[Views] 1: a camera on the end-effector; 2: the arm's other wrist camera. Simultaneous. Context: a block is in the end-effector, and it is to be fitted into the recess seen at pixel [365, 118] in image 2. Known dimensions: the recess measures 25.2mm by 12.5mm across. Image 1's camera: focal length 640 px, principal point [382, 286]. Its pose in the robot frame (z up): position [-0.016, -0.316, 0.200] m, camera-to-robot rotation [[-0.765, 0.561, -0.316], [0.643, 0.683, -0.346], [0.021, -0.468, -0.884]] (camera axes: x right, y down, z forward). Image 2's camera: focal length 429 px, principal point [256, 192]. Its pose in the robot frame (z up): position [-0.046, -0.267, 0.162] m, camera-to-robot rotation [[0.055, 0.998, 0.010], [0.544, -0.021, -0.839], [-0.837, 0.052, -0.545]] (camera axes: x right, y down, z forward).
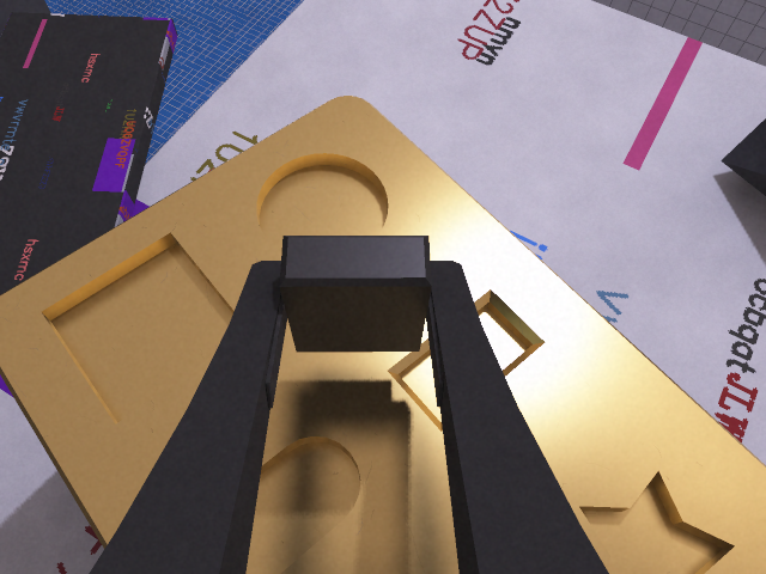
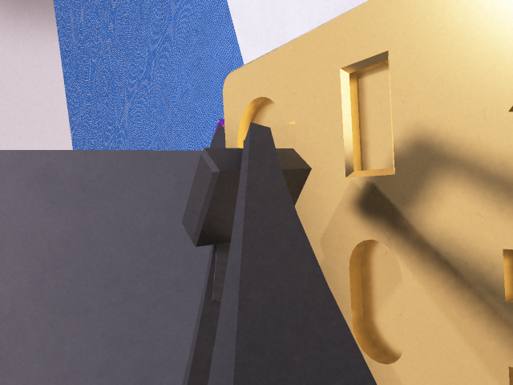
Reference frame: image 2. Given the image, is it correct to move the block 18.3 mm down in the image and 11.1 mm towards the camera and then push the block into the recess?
Not yet. That move goes the wrong way. Twist the block 39 deg counterclockwise, as seen from its back end. Move the block 18.3 mm up in the image and 11.1 mm towards the camera. Then slide it straight in.
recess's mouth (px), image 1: [467, 356]
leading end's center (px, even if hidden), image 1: [358, 331]
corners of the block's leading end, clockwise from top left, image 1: [304, 314], [412, 314], [413, 348], [302, 349]
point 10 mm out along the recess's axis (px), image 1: [474, 336]
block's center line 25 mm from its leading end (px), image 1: [356, 259]
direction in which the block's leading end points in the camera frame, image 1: [-0.02, 0.47, 0.88]
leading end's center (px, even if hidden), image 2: [289, 193]
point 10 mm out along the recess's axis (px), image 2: [335, 116]
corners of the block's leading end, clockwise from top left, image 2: [296, 153], [311, 169], [283, 230], [271, 213]
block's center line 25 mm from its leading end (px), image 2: [198, 199]
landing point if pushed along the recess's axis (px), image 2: [333, 190]
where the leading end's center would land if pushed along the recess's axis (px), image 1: [359, 362]
